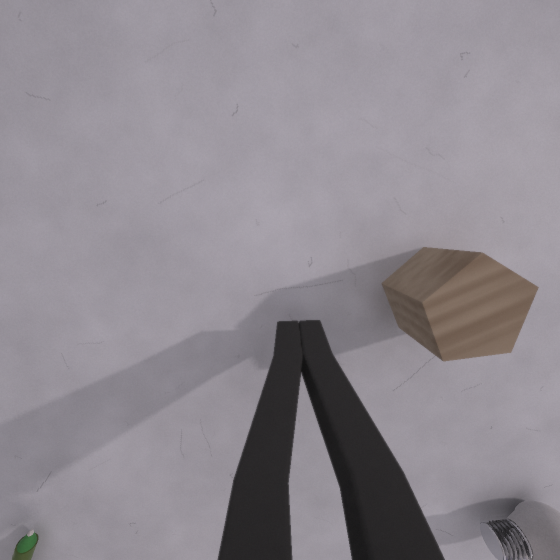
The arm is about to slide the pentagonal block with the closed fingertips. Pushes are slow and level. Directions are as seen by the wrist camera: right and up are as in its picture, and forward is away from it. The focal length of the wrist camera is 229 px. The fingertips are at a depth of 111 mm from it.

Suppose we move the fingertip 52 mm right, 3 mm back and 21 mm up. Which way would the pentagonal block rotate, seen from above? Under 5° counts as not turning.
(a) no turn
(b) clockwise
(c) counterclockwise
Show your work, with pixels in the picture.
The push goes from (298, 332) to (408, 288).
In the picture, it goes mostly right.
The center of mass is at (447, 300). Projected to the push's height, it's at (442, 298).
The push's line passes above the center of mass.
Pushing right, above the center of mass, turns it clockwise.
Answer: b

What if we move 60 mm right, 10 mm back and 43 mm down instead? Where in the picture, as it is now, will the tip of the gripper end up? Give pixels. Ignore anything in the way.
(435, 434)

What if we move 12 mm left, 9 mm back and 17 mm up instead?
(272, 299)
